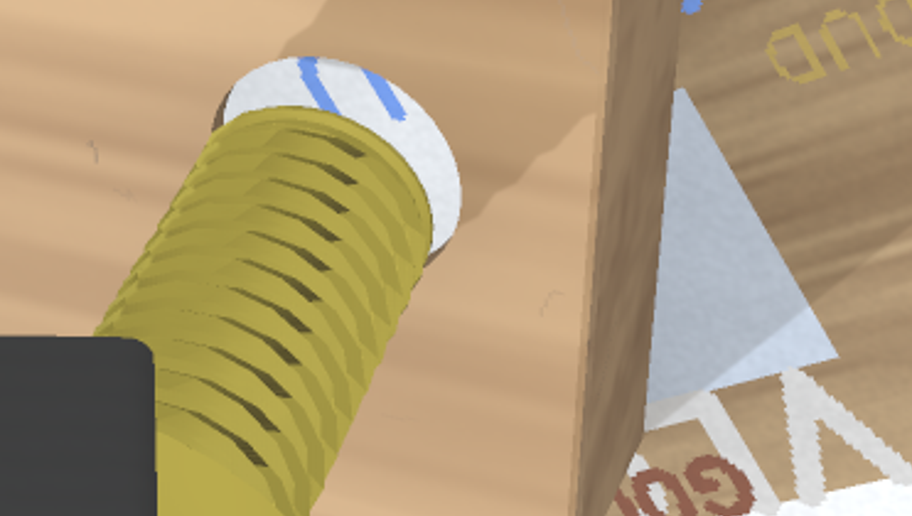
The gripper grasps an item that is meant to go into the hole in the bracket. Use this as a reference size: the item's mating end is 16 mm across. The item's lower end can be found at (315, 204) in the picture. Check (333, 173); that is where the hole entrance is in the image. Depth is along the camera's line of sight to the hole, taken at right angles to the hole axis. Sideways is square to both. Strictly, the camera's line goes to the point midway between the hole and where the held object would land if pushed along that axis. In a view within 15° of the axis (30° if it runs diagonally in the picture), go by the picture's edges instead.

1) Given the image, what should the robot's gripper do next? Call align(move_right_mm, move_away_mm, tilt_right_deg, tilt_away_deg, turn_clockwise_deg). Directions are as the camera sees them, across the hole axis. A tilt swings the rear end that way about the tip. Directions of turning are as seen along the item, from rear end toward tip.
align(-0.2, -0.9, -5, 0, 0)

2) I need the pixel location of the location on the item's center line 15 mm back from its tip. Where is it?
(236, 352)

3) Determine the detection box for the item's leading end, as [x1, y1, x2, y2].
[205, 107, 427, 297]

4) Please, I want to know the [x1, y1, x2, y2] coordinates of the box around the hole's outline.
[211, 57, 460, 284]

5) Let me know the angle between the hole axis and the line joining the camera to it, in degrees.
39 deg

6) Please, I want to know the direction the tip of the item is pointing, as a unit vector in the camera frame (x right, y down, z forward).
[0.39, -0.60, 0.70]

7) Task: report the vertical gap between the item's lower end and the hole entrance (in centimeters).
0.24 cm

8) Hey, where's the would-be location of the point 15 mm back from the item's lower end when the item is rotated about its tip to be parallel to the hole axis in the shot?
(220, 340)

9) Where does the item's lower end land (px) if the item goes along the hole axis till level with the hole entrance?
(329, 184)

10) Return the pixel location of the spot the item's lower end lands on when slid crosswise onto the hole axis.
(318, 194)
